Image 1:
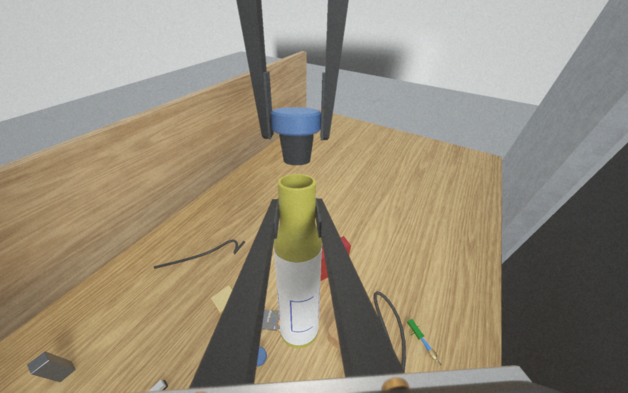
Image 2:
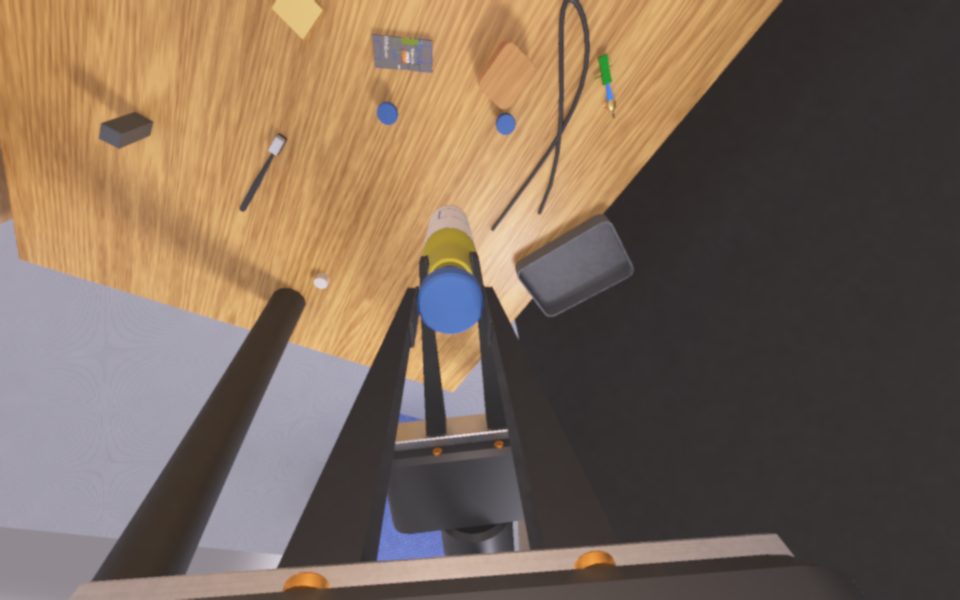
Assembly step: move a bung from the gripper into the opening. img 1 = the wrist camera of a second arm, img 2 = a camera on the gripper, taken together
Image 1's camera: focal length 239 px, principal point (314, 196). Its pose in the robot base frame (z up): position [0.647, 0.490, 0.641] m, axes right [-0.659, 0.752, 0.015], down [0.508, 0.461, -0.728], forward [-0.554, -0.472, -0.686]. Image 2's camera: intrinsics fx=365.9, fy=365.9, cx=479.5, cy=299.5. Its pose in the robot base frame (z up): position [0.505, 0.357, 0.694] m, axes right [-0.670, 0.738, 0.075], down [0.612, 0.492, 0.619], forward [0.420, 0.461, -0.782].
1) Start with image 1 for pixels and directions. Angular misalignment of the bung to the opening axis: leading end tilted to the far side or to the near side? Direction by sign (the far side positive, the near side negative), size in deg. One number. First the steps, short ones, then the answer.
If it were straight, the bung would be seen about 71° from end-on
It's seen about 71° from end-on
Its tail end leans 71 - 71 = 0°
Answer: 0
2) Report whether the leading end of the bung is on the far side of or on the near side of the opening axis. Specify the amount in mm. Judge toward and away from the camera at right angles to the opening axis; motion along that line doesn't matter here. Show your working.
Image 1: leading end at (297, 160), opening at (296, 181)
Image 2: leading end at (450, 281), opening at (450, 280)
Let g be the gap along the axis, d the offset away from image 1's camera, and s the offset to the right in image 1
s ≈ 0.2 mm
In image 1 it looks 10.8 mm out along the axis: 0.91 g + 0.41 d = 10.8
In image 2 it looks 0.5 mm out along the axis: 0.34 g - 0.94 d - 0.08 s = 0.5
Solving: g = 10.4 mm, d = 3.2 mm
Answer: Far side, 3.2 mm
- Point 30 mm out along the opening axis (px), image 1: (295, 123)
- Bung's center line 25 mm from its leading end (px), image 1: (296, 111)
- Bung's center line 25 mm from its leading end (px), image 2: (450, 305)
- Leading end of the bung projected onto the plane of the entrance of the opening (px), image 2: (450, 273)
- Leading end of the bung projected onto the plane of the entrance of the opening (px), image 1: (297, 178)
